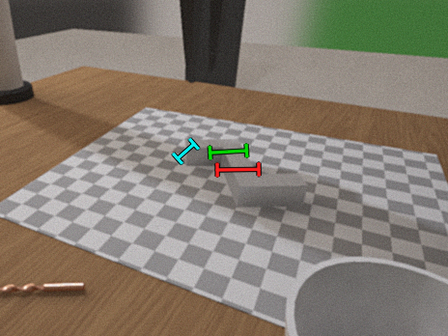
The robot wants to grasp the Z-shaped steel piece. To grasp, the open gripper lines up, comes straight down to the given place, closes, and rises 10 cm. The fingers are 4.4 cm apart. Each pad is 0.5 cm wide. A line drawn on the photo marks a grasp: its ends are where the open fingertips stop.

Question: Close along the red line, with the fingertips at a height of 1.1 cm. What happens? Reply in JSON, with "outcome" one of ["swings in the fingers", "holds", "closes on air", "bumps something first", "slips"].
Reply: {"outcome": "holds"}
